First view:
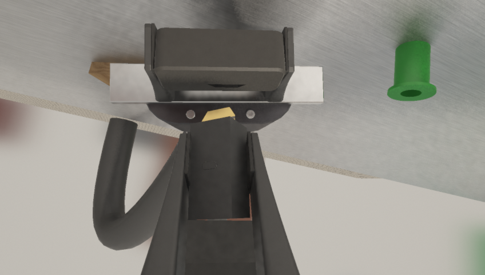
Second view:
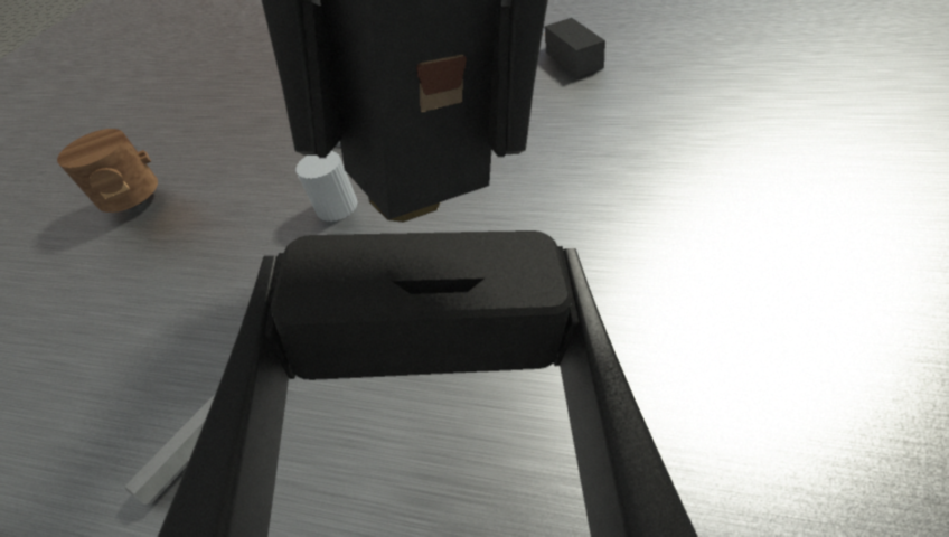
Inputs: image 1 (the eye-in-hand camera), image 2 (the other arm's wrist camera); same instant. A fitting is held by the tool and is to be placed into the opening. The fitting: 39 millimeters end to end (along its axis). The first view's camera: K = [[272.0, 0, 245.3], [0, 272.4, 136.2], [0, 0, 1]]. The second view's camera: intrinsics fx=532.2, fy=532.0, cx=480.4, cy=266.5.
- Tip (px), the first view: [219, 110]
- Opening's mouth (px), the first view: [226, 85]
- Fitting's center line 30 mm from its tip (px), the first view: [220, 191]
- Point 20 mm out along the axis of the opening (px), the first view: [227, 134]
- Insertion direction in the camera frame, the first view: [-0.03, -0.97, 0.23]
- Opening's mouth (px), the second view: [439, 286]
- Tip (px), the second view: [417, 213]
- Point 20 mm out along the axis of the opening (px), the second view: [438, 185]
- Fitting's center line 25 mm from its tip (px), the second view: [410, 43]
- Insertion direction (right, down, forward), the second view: [-0.05, 0.71, 0.70]
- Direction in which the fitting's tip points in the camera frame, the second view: [-0.05, 0.75, 0.66]
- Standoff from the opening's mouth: 11.6 mm
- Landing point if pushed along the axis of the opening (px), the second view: [419, 268]
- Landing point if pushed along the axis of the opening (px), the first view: [219, 81]

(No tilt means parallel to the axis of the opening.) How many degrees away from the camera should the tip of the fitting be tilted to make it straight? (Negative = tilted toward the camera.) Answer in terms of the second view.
4°

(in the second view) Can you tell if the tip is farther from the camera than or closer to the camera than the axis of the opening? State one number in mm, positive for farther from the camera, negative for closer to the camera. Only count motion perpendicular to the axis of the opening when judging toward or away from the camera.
+4.3

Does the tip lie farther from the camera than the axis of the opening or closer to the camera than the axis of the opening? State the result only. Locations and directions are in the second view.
Farther

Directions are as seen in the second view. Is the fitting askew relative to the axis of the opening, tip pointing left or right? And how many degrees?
0 deg

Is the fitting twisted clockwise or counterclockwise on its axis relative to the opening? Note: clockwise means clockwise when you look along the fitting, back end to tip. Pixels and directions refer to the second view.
Counterclockwise

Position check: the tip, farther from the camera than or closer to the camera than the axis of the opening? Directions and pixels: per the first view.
Closer
